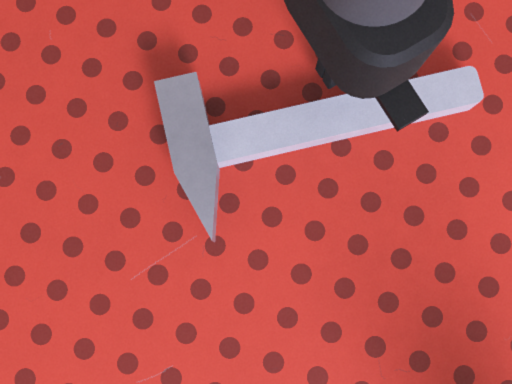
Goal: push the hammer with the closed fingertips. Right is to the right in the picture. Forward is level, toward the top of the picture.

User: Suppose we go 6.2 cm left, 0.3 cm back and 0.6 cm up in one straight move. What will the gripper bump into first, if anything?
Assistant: Nothing
